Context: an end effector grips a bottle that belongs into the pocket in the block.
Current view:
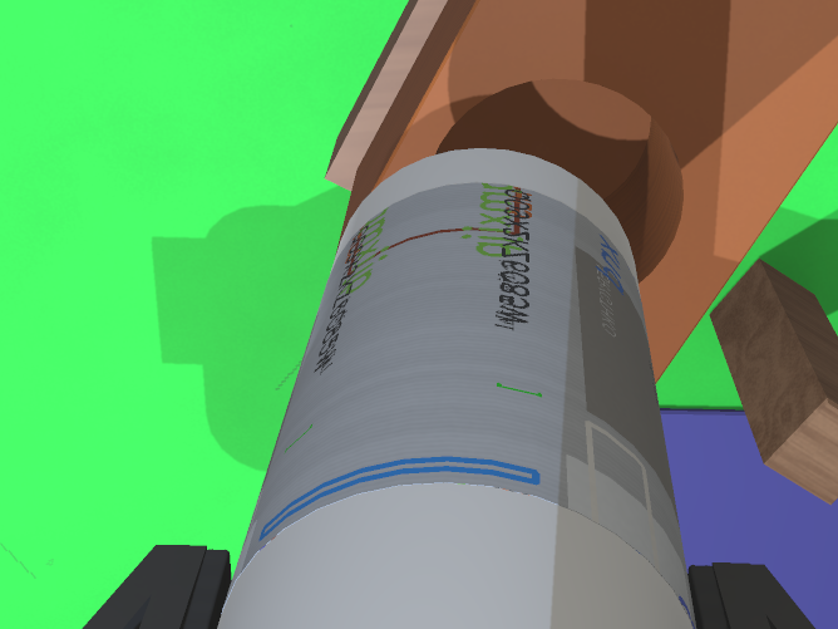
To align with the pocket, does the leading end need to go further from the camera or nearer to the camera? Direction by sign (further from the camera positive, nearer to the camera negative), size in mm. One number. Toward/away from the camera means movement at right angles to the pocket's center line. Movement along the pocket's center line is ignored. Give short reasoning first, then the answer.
Leading end at [484, 278], pocket at [553, 201]
Gap along the axis ≈ 32.1 mm
Pushed straight in, it lands at [483, 183]
Its miss has a component of 22.8 px nearer to the camera
Scale that way ≈ 5.71 px/mm
Offset = 22.8 / 5.71 = 4.0 mm
Final answer: 4.0
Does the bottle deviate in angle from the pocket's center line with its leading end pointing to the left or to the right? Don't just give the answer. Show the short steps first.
Leading end at [484, 278]
50 mm back along its center line: [465, 540]
If it were straight, that would be at [487, 529]
The difference has a component of 23.0 px to the left
At about 10.51 px/mm, that's 23.0 / 10.51 = 2.2 mm
Its back end leans asin(2.2 / 50) = 3° that way, so its leading end points to the right
Final answer: right
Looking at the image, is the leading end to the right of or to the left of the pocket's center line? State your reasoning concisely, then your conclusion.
Leading end at [484, 278], pocket at [553, 201]
Gap along the axis ≈ 32.1 mm
Pushed straight in, it lands at [483, 183]
Its miss has a component of 68.5 px to the left
Scale that way ≈ 6.25 px/mm
Offset = 68.5 / 6.25 = 11.0 mm
Final answer: left
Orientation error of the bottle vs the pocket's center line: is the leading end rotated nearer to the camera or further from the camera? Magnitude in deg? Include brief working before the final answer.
If it were straight, the bottle would be seen about 28° from end-on
It's seen about 30° from end-on
Its back end leans 30 - 28 = 2° further from the camera, so its leading end points nearer to the camera
Final answer: 2 degrees nearer
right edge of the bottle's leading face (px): [619, 272]
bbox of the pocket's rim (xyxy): [426, 79, 682, 313]
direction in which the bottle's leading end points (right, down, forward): [0.07, -0.39, 0.92]
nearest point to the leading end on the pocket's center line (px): [568, 299]
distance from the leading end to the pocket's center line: 11.7 mm
